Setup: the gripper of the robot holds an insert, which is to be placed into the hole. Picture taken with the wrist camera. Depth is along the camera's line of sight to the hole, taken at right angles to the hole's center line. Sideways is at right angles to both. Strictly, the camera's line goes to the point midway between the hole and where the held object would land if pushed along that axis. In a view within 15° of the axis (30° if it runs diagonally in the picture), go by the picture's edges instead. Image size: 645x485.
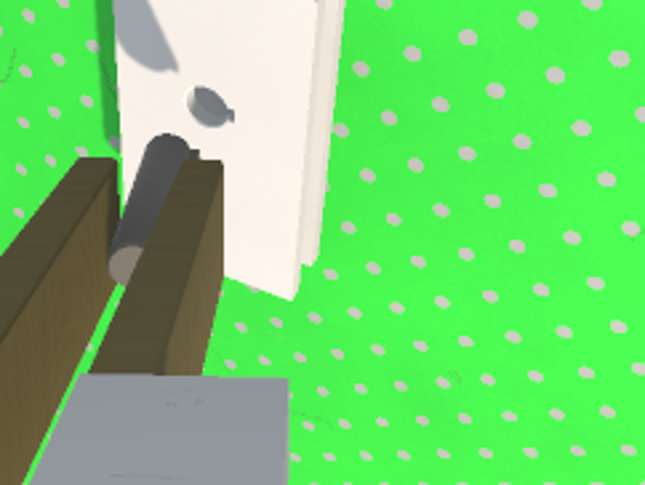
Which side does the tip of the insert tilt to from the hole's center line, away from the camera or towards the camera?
away

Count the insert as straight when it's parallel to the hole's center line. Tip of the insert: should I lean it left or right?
Right.

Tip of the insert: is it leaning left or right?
Left.

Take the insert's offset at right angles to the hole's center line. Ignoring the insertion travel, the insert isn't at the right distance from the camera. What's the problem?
It's too far from the camera.

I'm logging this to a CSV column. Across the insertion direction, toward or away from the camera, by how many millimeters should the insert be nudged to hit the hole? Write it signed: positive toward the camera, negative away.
3

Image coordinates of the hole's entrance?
(205, 107)

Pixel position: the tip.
(168, 153)

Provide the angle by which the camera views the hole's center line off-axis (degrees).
46

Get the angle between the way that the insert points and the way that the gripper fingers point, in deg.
11

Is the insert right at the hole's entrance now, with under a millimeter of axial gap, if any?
no

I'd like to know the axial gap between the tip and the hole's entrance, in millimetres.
10

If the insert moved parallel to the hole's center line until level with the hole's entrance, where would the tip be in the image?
(199, 117)
